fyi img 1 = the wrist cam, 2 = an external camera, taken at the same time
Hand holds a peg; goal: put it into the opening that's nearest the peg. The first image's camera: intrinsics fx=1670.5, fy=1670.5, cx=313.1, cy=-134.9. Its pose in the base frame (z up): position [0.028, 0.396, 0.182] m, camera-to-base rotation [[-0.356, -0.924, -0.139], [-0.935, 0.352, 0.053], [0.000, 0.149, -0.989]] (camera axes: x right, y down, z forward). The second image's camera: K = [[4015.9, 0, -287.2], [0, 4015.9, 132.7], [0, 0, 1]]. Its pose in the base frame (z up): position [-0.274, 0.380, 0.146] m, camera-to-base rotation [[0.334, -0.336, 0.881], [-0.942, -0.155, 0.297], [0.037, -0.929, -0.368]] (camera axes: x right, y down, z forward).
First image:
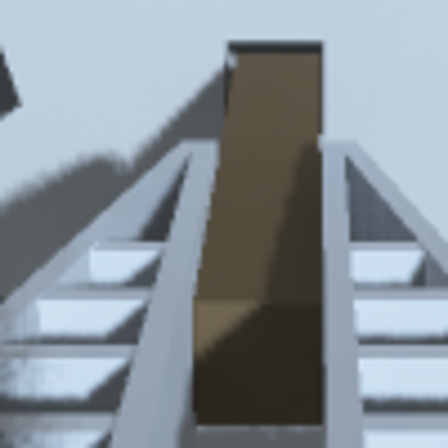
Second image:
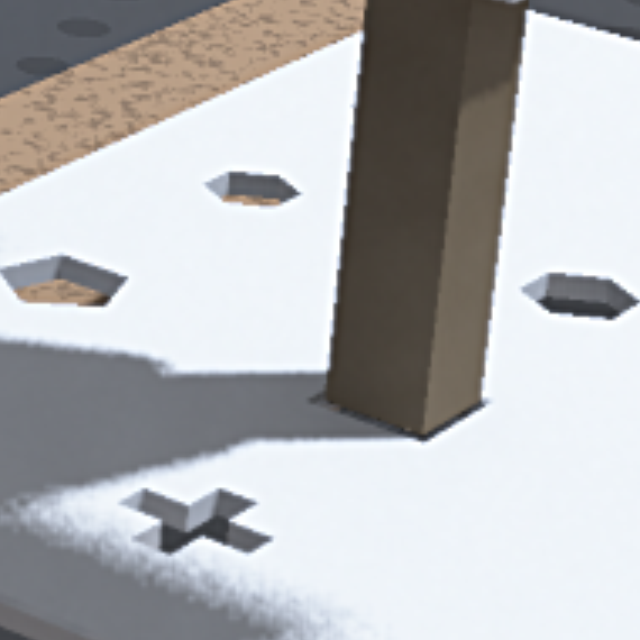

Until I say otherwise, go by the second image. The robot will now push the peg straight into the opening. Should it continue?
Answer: Yes. It's lined up and straight, so push it straight in.
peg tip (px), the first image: (278, 92)
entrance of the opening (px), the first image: (274, 88)
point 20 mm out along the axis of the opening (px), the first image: (268, 155)
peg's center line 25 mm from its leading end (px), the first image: (272, 179)
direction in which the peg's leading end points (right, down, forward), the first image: [0.00, -0.15, 0.99]
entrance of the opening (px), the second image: (400, 400)
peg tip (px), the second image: (402, 402)
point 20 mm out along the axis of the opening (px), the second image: (429, 139)
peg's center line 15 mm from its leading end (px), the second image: (424, 206)
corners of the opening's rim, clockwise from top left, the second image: (310, 400), (379, 362), (489, 400), (422, 441)
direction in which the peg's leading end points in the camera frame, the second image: [-0.04, 0.93, 0.37]
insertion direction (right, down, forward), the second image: [-0.04, 0.93, 0.37]
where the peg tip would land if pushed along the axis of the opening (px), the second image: (402, 404)
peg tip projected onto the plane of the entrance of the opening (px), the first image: (278, 92)
